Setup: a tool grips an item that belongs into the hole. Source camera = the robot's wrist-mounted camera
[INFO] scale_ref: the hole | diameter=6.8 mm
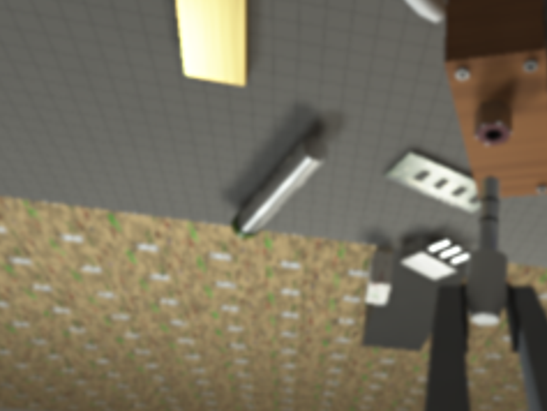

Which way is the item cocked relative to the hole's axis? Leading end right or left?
right

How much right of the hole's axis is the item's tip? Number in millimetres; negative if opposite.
-1.3

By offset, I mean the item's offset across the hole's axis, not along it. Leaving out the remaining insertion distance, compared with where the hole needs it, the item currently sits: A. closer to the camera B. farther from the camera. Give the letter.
A

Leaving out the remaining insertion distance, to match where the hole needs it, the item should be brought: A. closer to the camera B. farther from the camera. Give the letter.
B
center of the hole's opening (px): (493, 134)
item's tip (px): (490, 179)
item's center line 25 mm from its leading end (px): (488, 244)
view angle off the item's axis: 55°
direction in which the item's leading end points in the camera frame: [0.08, -0.86, 0.51]
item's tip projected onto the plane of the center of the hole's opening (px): (489, 123)
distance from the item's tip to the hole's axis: 6.4 mm
